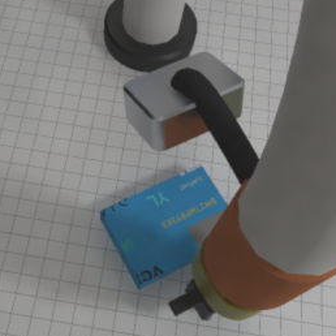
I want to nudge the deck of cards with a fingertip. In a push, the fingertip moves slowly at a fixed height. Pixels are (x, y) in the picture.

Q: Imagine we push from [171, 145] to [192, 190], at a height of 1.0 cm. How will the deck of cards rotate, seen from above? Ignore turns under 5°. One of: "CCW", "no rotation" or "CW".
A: CW
